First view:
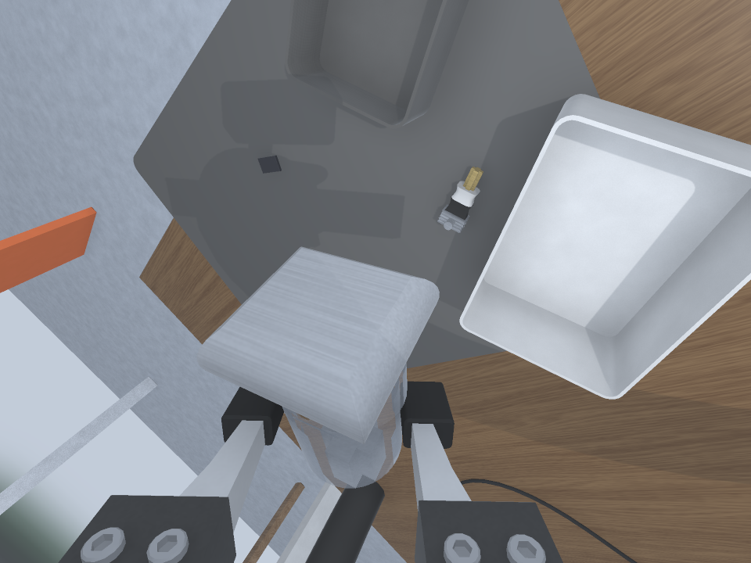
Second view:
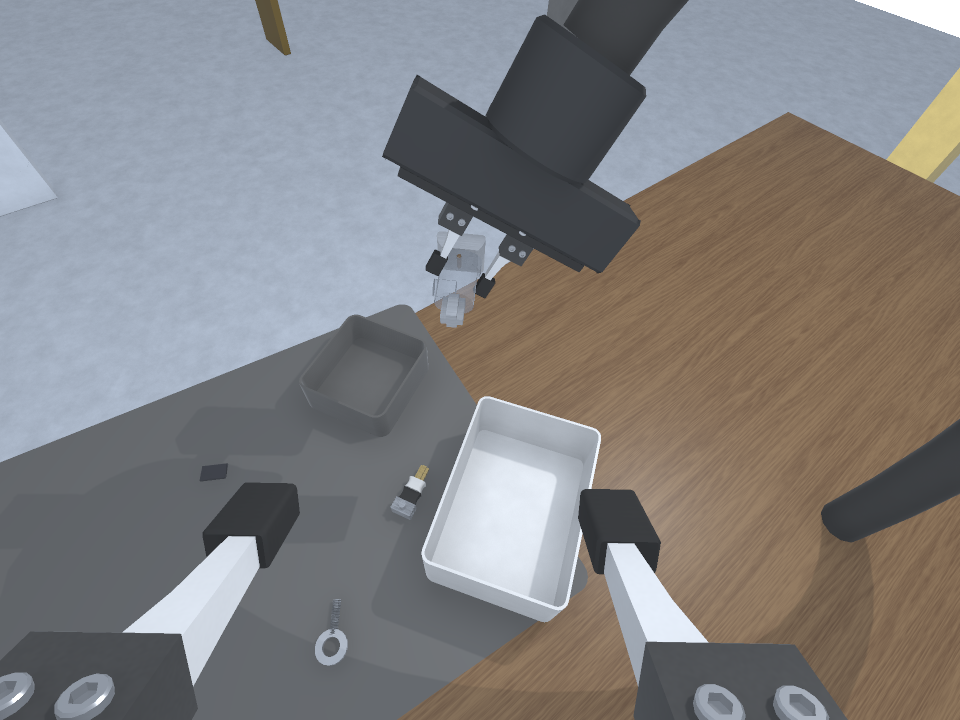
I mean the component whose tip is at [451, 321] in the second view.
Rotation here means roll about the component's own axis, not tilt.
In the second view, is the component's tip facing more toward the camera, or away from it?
Toward
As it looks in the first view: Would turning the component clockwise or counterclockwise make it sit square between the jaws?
Counterclockwise
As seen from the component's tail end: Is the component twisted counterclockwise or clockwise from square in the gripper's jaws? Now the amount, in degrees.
Clockwise, 26 degrees
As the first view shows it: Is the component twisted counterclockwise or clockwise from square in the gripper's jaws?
Clockwise
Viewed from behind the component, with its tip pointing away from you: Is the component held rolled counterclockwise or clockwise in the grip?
Clockwise
